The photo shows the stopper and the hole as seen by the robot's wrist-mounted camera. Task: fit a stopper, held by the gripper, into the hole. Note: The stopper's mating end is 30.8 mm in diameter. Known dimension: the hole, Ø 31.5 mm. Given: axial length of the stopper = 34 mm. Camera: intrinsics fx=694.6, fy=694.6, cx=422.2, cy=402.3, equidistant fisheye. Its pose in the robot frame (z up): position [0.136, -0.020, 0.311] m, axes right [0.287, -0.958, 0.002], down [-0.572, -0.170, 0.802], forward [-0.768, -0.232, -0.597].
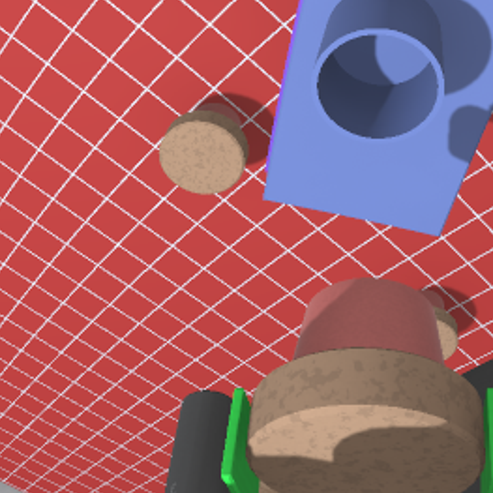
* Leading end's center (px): (370, 320)
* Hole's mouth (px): (377, 88)
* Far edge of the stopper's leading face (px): (367, 357)
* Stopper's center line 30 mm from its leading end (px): (365, 452)
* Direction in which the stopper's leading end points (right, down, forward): [-0.01, -0.86, 0.51]
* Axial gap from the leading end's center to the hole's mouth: 67 mm
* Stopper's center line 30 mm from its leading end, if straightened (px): (363, 443)
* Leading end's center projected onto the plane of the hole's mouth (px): (383, 143)
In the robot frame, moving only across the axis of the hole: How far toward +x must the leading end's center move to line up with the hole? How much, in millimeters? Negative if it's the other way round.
16
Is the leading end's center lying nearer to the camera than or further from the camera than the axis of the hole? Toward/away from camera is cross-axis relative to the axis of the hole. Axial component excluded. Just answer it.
Further
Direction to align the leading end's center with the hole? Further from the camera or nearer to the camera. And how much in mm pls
Nearer, 17 mm
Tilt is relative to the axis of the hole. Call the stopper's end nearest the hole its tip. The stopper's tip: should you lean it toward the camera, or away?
away
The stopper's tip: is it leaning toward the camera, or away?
toward
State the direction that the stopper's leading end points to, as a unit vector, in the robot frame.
[0.10, 0.04, -0.99]
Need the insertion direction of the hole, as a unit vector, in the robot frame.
[0.00, 0.00, -1.00]
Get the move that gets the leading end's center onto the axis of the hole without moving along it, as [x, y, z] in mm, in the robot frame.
[16.3, 5.8, 0.0]
